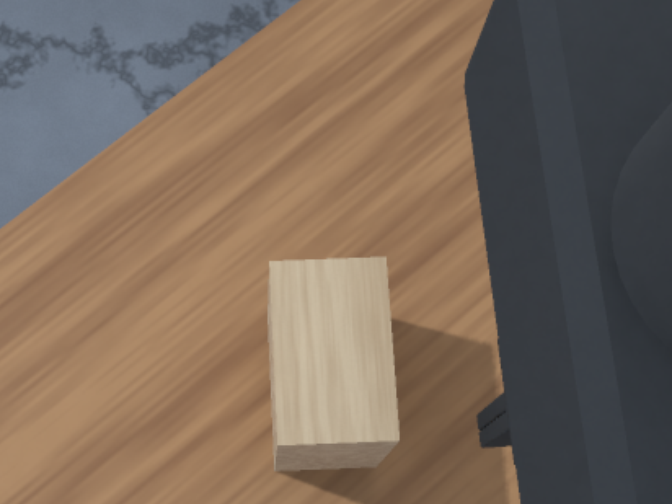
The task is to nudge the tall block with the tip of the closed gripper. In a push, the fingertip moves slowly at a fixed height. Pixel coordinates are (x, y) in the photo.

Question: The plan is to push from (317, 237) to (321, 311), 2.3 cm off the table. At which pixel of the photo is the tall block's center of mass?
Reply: (326, 371)

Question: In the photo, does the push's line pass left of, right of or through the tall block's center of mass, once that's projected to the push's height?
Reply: Through it

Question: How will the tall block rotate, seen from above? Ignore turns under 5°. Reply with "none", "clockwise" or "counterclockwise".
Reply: none
